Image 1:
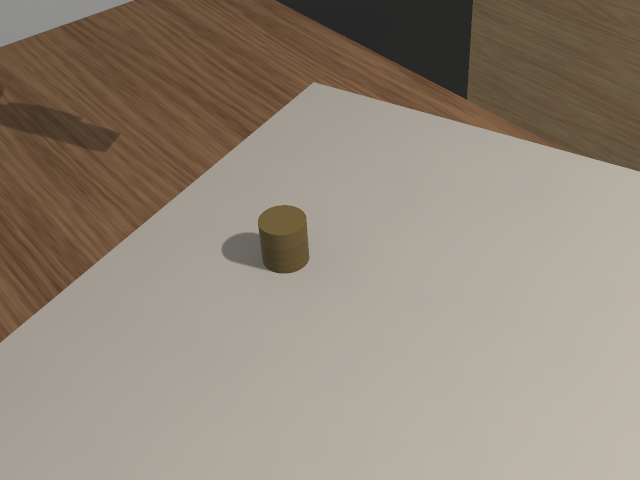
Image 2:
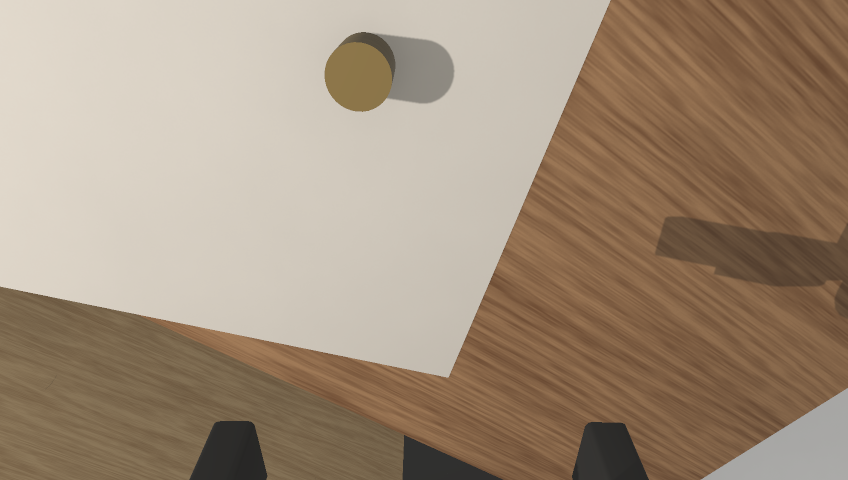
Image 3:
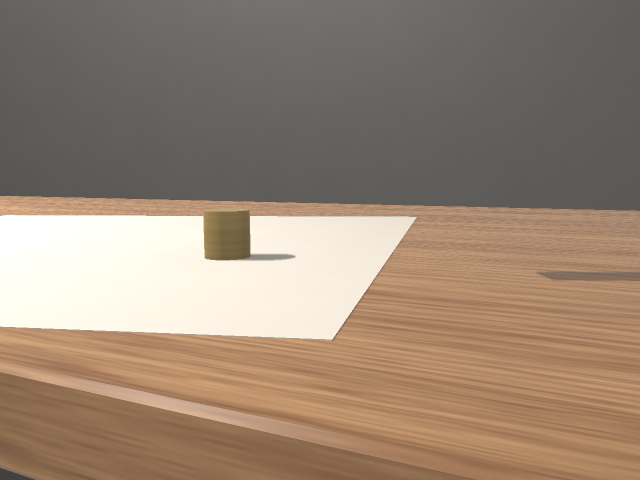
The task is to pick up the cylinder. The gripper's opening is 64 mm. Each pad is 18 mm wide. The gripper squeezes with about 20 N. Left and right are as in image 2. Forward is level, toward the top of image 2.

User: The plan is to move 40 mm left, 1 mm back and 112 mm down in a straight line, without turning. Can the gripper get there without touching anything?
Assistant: Yes
